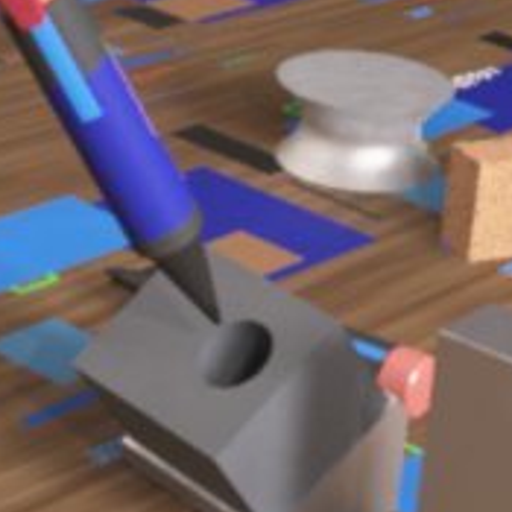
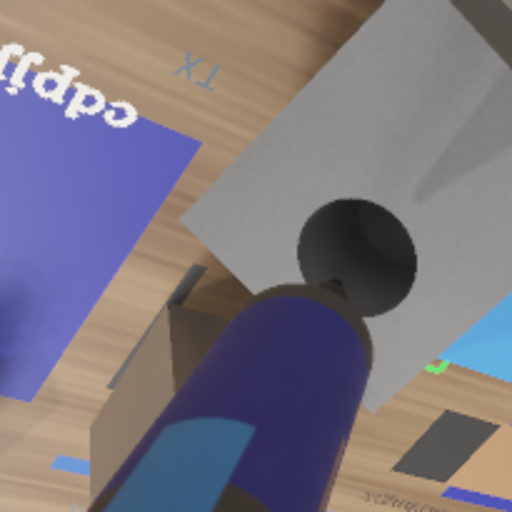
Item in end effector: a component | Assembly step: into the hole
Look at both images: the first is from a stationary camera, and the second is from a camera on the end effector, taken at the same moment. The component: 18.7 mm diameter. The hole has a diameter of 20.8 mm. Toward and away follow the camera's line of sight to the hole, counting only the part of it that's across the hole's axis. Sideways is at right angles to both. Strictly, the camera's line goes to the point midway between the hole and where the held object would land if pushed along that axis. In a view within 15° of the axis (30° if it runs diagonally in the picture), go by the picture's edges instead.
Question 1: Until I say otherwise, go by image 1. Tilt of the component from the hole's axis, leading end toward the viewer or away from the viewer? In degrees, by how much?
10° toward
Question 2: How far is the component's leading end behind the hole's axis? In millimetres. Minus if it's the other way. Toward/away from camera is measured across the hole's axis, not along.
0.3
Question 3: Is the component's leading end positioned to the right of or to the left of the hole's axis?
Right
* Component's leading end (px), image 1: (218, 323)
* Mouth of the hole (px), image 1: (235, 354)
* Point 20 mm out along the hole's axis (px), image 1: (202, 307)
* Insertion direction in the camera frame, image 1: [0.35, 0.66, 0.66]
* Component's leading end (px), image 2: (336, 284)
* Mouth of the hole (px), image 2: (356, 258)
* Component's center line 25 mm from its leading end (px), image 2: (308, 337)
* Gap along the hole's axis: 12.2 mm
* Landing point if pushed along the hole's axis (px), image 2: (360, 263)
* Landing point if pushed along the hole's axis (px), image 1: (238, 351)
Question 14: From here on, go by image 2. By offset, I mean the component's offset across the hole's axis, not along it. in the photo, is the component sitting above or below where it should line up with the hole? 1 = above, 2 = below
2
